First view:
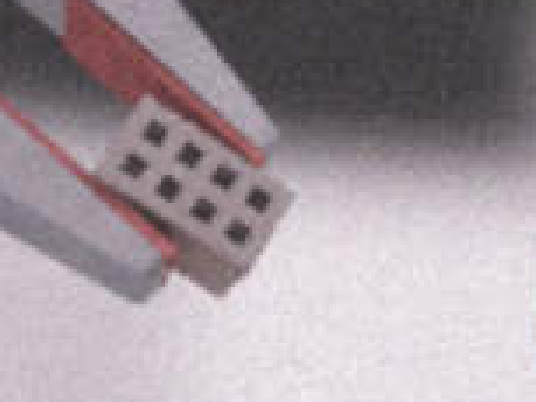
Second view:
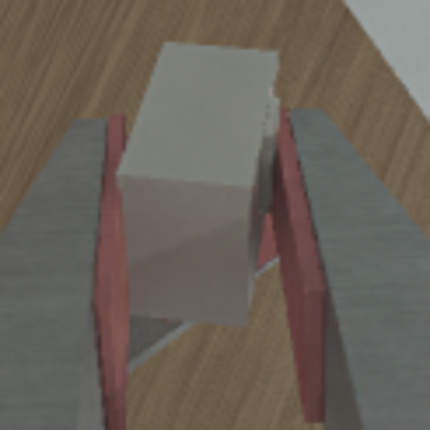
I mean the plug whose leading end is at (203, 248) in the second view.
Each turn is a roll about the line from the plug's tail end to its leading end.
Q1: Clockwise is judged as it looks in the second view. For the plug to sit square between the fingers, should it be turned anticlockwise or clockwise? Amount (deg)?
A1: anticlockwise, 11.1°
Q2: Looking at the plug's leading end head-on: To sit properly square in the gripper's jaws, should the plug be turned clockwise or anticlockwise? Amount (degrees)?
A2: clockwise, 11.1°
